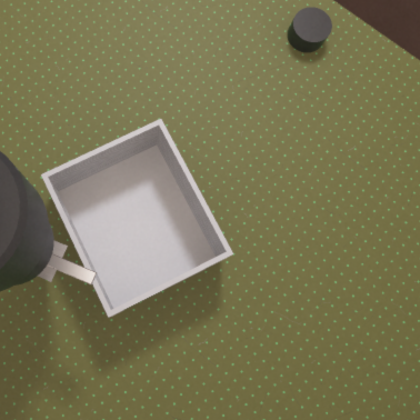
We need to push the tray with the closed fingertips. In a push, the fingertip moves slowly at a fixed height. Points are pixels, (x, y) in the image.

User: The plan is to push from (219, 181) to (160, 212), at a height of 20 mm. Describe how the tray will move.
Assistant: It slides along with almost no turn.
